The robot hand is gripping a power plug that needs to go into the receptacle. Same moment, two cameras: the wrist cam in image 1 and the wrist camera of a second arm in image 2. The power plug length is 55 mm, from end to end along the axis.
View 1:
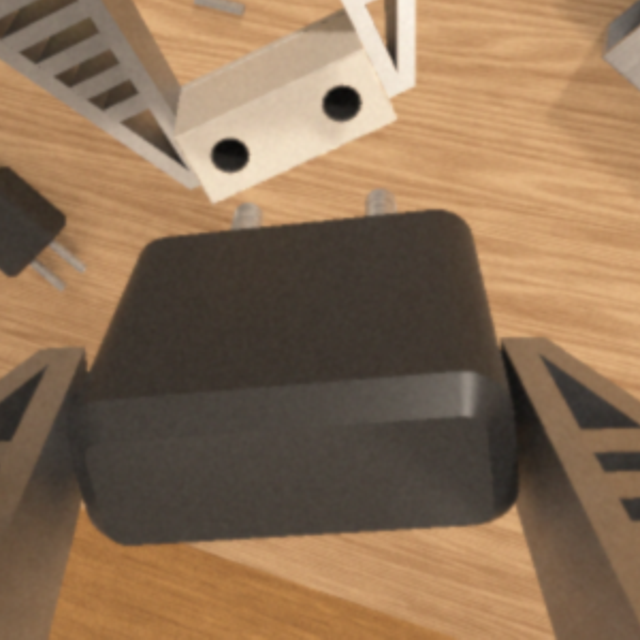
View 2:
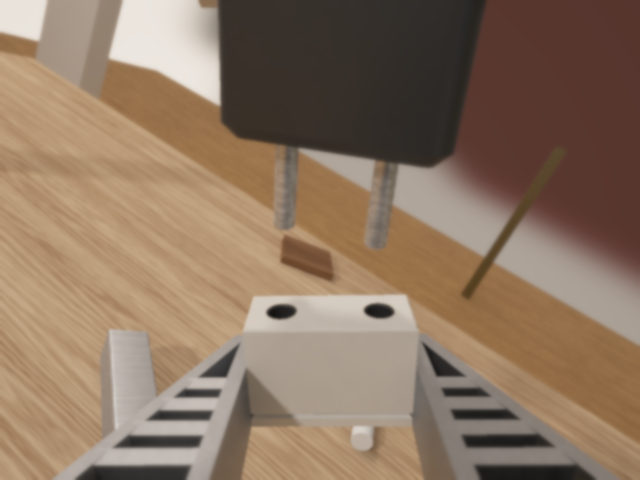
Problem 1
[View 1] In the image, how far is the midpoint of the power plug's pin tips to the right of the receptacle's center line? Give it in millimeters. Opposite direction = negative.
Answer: 2.7
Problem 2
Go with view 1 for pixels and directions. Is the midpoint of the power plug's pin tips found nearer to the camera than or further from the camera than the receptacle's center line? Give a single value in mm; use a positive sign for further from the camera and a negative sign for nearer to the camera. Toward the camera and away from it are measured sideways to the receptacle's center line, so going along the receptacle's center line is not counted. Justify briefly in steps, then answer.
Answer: View 1: tip at [314, 207], receptacle at [285, 129]
View 2: tip at [328, 236], receptacle at [330, 310]
Let g be the gap along the axis, d the offset away from view 1's camera, and s the offset to the right in view 1
s ≈ 2.7 mm
In view 1 it looks 11.6 mm out along the axis: 0.4 g + 0.92 d - 0.02 s = 11.6
In view 2 it looks 14.7 mm out along the axis: 0.86 g + 0.49 d + 0.17 s = 14.7
Solving: g = 12.4 mm, d = 7.3 mm
Answer: 7.3
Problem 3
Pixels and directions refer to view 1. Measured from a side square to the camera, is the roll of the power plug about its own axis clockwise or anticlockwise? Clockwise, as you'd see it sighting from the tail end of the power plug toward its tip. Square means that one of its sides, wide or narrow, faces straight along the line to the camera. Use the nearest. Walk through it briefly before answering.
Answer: Across its tip, its midline runs from [235, 216] to [395, 199]
Square to the camera, that would run from [234, 199] to [395, 215]
So it's rolled about 13° anticlockwise
Answer: anticlockwise
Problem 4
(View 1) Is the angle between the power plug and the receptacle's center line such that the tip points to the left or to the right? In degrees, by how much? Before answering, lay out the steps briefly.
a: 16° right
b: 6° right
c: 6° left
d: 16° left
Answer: Tip at [314, 207]
50 mm back along its center line: [291, 447]
If it were straight, that would be at [352, 458]
The difference has a component of 59.3 px to the left
At about 10.56 px/mm, that's 59.3 / 10.56 = 5.6 mm
Its tail end leans asin(5.6 / 50) = 6° that way, so its tip points to the right
Answer: b
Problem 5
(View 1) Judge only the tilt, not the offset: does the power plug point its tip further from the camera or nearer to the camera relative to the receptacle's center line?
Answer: further
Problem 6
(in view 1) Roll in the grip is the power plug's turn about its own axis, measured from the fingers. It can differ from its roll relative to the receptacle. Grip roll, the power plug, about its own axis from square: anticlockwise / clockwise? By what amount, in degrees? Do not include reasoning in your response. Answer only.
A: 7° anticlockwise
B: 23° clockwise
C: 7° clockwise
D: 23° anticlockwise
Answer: A
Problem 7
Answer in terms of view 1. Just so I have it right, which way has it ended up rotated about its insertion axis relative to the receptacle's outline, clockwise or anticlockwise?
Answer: Clockwise
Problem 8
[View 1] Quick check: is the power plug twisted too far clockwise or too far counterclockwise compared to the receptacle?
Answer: clockwise
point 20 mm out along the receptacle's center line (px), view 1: [292, 190]
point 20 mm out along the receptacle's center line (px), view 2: [329, 213]
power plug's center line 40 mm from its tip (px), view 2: [348, 12]
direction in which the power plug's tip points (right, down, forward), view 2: [-0.07, 0.90, 0.44]
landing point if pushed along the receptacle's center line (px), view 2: [328, 292]
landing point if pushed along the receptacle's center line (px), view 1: [308, 169]
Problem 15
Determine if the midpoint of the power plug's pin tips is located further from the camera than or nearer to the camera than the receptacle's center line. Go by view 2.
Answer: further
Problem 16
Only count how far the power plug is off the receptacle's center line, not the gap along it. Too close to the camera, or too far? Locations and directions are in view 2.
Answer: Too far.
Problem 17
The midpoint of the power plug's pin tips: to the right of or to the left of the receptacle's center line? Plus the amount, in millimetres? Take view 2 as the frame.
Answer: left, 0.2 mm
